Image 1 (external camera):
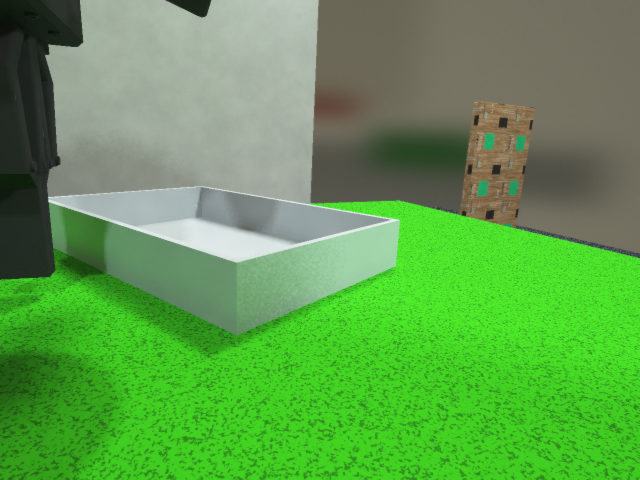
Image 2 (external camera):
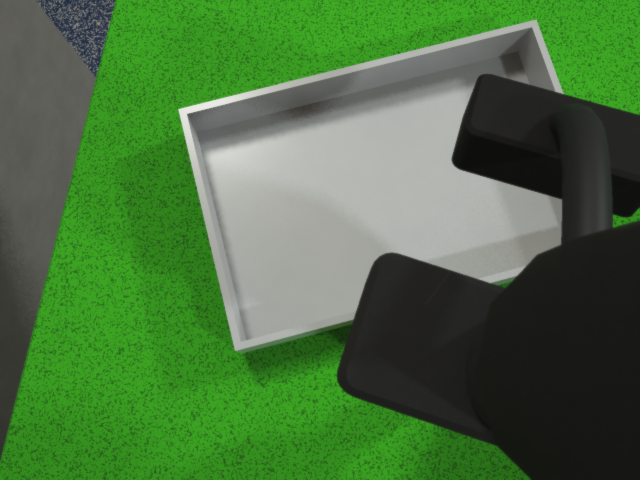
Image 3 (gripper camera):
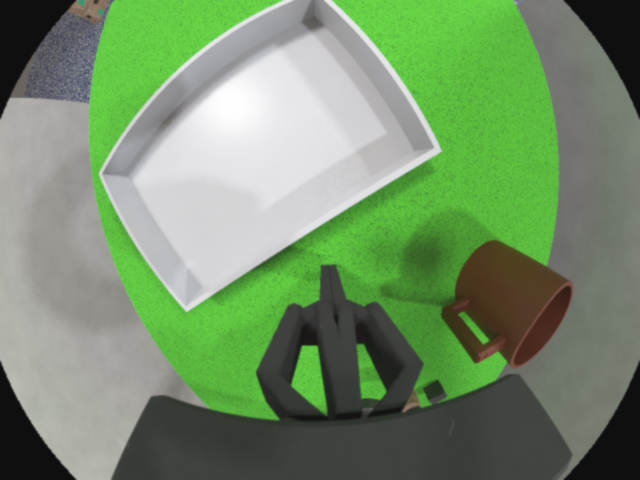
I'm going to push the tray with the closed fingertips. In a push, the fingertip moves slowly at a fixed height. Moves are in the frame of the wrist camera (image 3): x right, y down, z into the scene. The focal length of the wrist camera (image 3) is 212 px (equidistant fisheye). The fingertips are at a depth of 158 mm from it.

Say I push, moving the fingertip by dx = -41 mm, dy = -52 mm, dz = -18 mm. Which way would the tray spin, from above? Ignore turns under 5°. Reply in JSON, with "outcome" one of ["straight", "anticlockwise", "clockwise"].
{"outcome": "straight"}

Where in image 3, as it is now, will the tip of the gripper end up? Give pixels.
[267, 205]
